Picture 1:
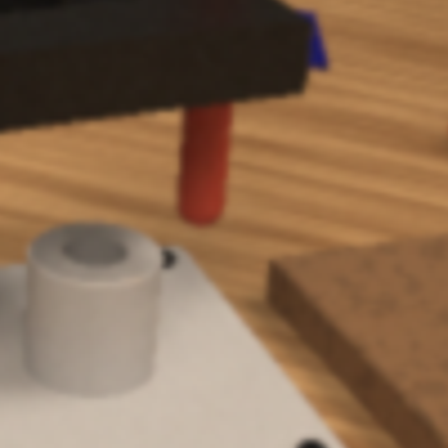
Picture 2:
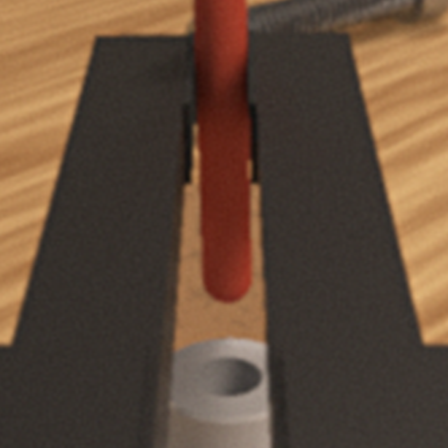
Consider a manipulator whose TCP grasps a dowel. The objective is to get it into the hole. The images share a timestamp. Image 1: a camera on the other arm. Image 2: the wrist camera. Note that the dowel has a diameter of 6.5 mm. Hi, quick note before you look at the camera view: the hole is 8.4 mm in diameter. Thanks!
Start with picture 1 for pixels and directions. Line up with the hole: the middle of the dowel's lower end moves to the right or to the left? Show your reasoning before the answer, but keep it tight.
Leading end at [198, 224], hole at [95, 251]
Gap along the axis ≈ 1.6 mm
Pushed straight in, it lands at [198, 235]
Its miss has a component of 101.3 px to the right
Scale that way ≈ 7.55 px/mm
Offset = 101.3 / 7.55 = 13.4 mm
Answer: left
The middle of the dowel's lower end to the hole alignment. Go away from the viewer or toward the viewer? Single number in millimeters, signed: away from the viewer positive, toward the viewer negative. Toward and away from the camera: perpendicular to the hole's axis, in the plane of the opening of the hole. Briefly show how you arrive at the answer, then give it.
Picture 1: leading end at [198, 224], hole at [95, 251]
Picture 2: leading end at [227, 300], hole at [227, 376]
Let g be the gap along the axis, d the offset away from picture 1's camera, and s the offset to the right in picture 1
s ≈ 13.4 mm
In picture 1 it looks 4.4 mm out along the axis: 0.88 g + 0.47 d - 0.02 s = 4.4
In picture 2 it looks 0.3 mm across the axis (right is positive): -0.89 d + 0.46 s = 0.3
Solving: g = 1.8 mm, d = 6.6 mm
Answer: -6.6
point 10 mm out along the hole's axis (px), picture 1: [98, 182]
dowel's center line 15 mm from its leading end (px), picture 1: [207, 122]
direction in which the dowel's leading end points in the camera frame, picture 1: [-0.01, 0.81, 0.59]
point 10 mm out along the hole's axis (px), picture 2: [225, 300]
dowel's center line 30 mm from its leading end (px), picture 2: [221, 80]
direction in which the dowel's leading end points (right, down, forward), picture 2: [0.04, 0.97, 0.25]
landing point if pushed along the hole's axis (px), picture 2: [228, 311]
